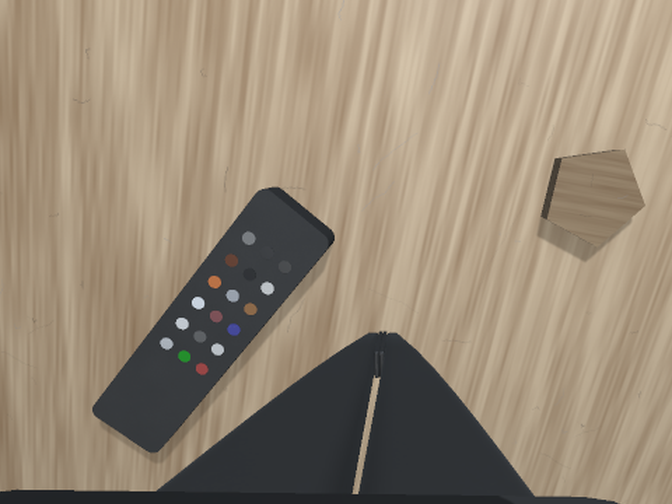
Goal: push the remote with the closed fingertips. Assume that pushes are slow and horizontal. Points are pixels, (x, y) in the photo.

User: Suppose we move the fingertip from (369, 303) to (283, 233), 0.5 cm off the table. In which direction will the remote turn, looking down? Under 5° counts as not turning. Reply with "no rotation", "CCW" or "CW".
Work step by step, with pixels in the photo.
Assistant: In the photo, it goes mostly left.
The center of mass is at (211, 325). Projected to the push's height, it's at (214, 322).
The push's line passes above the center of mass.
Pushing left, above the center of mass, turns it counterclockwise.
Answer: CCW
